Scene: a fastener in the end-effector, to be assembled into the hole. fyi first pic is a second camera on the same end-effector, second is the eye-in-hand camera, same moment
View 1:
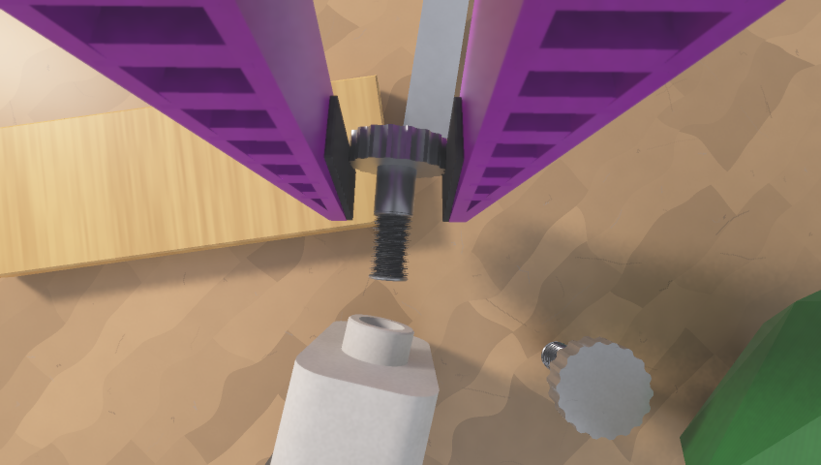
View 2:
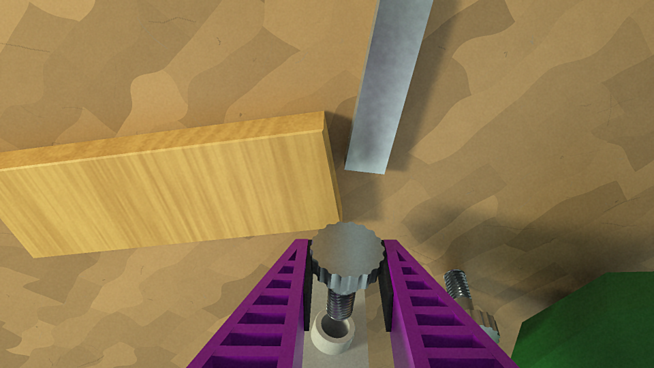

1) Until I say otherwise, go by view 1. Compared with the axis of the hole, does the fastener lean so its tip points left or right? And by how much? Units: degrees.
Right, 8 degrees

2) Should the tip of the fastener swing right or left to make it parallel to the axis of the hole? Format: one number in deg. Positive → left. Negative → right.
8

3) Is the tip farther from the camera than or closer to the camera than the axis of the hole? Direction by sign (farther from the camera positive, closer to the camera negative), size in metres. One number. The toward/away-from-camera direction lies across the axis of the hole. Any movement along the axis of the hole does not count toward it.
-0.0005

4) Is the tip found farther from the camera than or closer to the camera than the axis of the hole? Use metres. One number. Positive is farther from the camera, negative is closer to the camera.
-0.0005

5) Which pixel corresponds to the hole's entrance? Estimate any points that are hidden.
(381, 323)

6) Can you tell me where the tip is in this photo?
(388, 279)

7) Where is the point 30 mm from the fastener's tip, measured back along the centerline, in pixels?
(398, 156)

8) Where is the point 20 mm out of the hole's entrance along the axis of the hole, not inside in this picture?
(400, 242)

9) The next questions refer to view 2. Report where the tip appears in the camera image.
(339, 309)

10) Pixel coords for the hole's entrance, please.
(335, 325)

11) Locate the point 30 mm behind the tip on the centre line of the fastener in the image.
(346, 256)

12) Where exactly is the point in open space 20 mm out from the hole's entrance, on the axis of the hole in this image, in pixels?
(347, 293)

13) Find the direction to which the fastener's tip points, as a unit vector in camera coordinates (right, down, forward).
[-0.06, 0.75, 0.65]

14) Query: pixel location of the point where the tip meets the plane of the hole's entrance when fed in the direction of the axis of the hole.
(333, 325)

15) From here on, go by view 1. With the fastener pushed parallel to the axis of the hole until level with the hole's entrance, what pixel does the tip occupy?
(378, 322)

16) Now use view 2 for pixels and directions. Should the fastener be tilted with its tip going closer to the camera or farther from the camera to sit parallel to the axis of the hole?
Closer

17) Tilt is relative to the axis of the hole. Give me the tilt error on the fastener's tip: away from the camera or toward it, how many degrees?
Away from the camera, 3°
